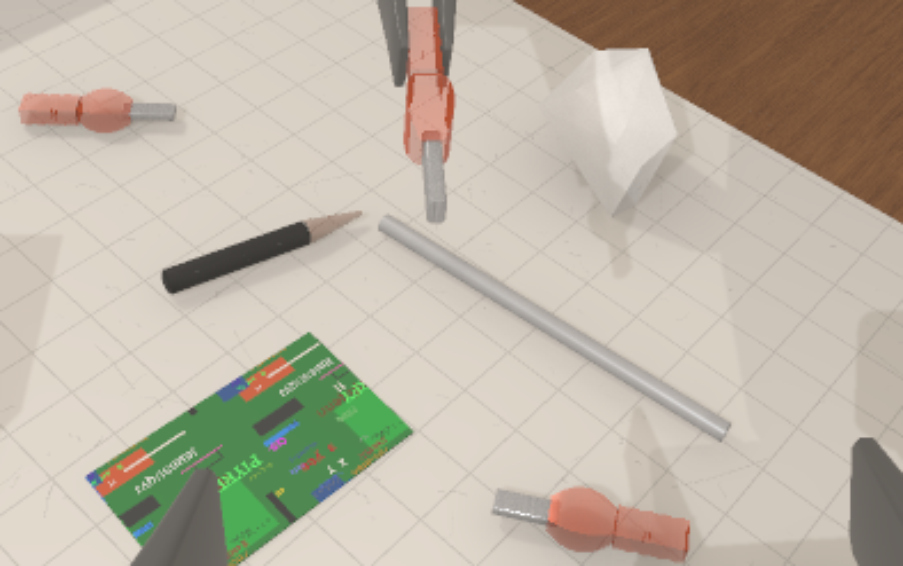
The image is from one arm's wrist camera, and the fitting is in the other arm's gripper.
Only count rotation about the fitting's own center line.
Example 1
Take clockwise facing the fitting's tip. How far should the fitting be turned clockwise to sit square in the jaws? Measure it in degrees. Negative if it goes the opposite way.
2
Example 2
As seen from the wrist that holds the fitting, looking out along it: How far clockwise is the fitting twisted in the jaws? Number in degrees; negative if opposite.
2
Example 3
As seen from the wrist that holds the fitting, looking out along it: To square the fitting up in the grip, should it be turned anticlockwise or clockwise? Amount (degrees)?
2° anticlockwise
